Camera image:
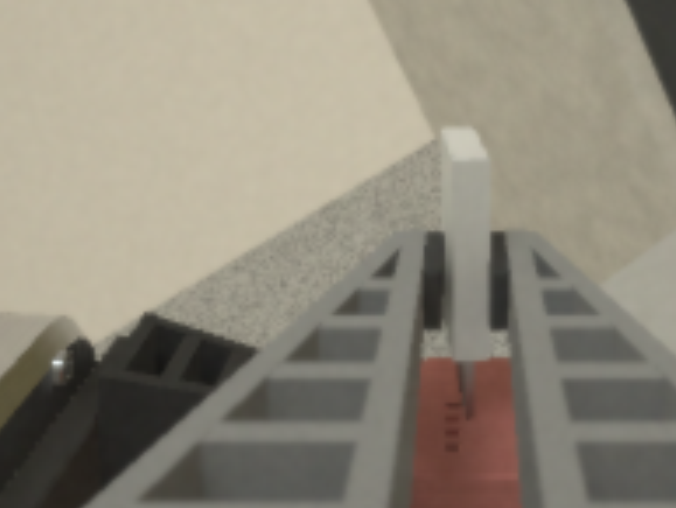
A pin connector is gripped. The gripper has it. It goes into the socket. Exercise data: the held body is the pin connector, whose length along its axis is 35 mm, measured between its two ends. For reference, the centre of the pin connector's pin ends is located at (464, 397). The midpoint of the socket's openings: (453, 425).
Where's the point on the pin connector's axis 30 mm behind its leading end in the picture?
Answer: (464, 178)
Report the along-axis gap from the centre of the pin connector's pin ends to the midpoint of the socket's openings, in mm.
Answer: 0.1 mm
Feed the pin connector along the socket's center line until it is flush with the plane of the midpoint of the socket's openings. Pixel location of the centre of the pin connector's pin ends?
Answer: (464, 398)
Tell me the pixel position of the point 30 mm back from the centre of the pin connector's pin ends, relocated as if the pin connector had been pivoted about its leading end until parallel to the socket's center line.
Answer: (464, 178)
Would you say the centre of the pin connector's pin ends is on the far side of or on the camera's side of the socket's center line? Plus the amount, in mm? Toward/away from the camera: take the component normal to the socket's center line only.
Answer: far side, 6.8 mm
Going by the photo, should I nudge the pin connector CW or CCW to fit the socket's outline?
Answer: Nudge it 6° CW.
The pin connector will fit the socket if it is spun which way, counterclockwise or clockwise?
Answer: clockwise
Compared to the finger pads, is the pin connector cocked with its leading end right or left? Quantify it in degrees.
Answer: 0°
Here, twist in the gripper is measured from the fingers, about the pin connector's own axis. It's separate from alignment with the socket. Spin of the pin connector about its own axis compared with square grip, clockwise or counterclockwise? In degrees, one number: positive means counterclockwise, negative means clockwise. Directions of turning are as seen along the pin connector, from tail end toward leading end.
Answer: 6
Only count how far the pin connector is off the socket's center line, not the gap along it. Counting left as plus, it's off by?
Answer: -1.5 mm
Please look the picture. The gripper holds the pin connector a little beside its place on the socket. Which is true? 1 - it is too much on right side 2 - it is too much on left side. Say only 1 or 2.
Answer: 1
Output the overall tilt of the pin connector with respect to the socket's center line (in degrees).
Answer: 0°
